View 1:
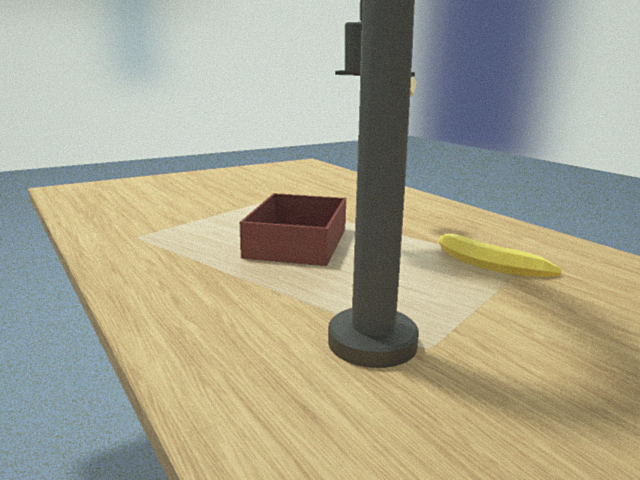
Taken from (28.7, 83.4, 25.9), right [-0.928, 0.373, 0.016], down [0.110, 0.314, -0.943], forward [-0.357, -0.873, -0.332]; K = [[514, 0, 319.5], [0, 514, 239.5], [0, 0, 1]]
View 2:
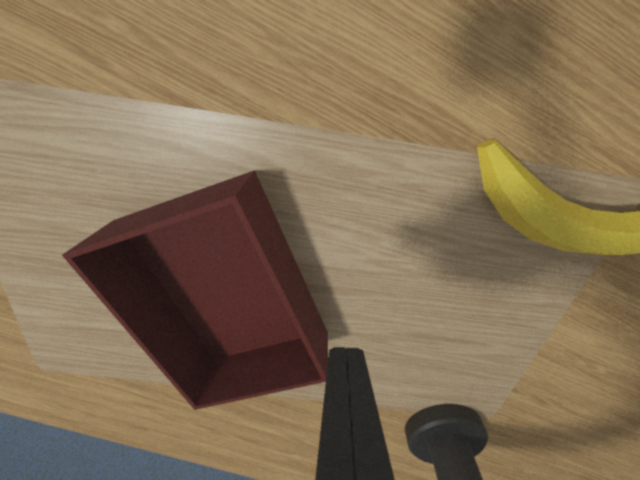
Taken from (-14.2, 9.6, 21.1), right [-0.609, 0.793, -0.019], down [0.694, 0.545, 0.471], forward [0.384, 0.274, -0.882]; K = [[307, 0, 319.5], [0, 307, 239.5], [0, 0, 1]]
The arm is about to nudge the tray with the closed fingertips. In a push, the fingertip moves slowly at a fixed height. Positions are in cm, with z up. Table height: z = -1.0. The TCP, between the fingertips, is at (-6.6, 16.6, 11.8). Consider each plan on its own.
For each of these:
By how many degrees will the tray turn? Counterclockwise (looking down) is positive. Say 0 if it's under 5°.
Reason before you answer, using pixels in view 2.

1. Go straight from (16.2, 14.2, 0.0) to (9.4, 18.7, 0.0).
Center of mass: (224, 295)
Path: (178, 373) to (250, 356)
Looking along the push, its line passes 8.1 cm right of the center of mass.
Pushing on the right turns it counterclockwise.
Answer: 23

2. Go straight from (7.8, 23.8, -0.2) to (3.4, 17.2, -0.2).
Center of mass: (224, 295)
Path: (303, 368) to (271, 310)
Looking along the push, its line passes 2.5 cm right of the center of mass.
Pushing on the right turns it counterclockwise.
Answer: 7

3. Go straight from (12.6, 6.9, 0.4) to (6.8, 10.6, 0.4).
Center of mass: (224, 295)
Path: (120, 321) to (186, 302)
The line of the push goes through the center of mass.
That leaves almost no lever to turn it.
Answer: 0

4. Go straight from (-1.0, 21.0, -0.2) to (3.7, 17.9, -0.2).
Center of mass: (224, 295)
Path: (336, 301) to (277, 317)
Looking along the push, its line passes 4.4 cm left of the center of mass.
Pushing on the left turns it clockwise.
Answer: -19

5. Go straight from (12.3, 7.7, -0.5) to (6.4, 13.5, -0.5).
Center of mass: (224, 295)
Path: (135, 317) to (220, 308)
Looking along the push, its line passes 2.4 cm right of the center of mass.
Pushing on the right turns it counterclockwise.
Answer: 19
